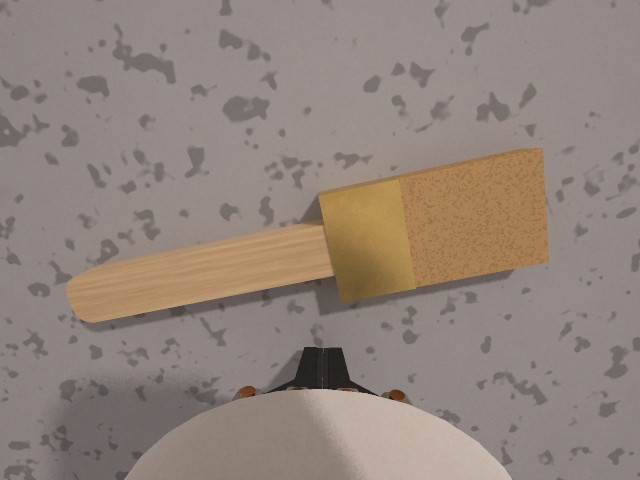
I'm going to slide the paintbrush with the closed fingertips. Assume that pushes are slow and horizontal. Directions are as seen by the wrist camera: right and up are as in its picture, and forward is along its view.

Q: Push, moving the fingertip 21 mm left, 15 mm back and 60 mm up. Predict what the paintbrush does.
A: It slides, and turns clockwise by about 25° (seen from above).
